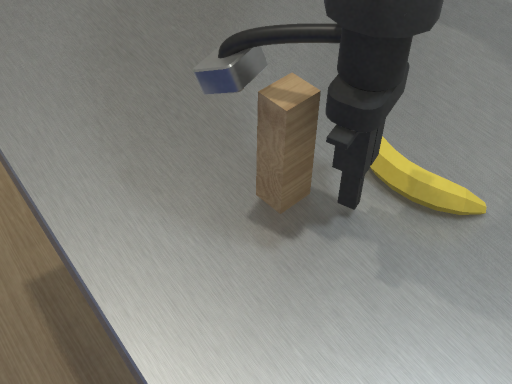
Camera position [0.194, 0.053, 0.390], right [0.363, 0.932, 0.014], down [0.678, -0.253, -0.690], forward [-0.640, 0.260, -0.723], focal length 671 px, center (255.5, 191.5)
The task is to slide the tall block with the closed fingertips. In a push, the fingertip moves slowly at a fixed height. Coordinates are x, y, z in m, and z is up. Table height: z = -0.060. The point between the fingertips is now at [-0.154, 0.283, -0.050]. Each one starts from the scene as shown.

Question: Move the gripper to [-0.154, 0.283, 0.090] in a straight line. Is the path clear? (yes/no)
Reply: yes

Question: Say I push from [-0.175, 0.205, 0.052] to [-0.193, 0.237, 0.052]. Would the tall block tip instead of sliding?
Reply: Yes.

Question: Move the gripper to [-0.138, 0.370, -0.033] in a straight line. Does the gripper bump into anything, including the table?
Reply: Yes.

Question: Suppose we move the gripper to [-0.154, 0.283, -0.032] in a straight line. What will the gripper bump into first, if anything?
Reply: Nothing
